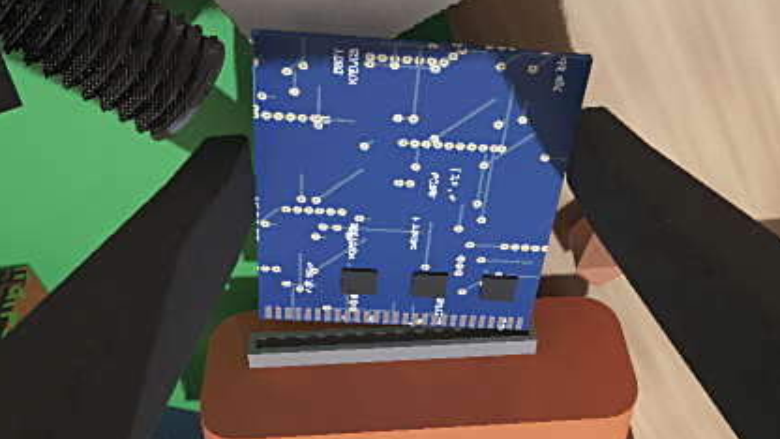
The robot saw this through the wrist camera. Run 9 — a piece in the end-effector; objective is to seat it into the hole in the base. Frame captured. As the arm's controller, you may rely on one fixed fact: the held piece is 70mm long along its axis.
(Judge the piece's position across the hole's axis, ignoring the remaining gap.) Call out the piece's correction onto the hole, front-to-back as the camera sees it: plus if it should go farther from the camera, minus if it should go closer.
-1.8 mm

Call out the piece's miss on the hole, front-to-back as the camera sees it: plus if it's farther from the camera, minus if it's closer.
+1.8 mm

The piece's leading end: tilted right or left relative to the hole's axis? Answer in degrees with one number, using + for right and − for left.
-4

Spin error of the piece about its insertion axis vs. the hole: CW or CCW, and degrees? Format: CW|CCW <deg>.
CW 3

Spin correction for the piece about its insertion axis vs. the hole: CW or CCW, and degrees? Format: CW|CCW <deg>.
CCW 3

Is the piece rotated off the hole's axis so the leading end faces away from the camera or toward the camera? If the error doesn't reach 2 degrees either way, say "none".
none

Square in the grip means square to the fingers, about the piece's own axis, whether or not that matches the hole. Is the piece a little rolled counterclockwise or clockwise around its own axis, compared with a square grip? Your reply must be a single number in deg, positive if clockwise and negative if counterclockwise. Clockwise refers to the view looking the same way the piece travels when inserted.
3

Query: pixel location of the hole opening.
(394, 336)

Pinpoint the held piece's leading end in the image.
(395, 322)

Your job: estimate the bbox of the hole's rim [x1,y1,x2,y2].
[255, 325, 529, 348]

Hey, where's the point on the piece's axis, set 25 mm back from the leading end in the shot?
(404, 237)

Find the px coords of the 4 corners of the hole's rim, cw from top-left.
(256, 338), (527, 325), (529, 335), (255, 348)

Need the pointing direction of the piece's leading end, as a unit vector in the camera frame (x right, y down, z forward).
[-0.12, 0.79, 0.60]

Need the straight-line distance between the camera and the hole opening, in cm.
19.7 cm

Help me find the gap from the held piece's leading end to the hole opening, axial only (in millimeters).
2.5 mm

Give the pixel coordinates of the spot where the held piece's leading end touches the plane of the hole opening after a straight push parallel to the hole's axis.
(395, 329)
